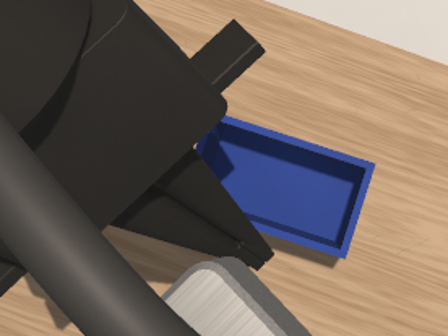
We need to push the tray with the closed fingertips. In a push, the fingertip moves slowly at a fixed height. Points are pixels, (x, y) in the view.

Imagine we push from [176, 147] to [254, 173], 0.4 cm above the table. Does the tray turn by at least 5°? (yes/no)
no
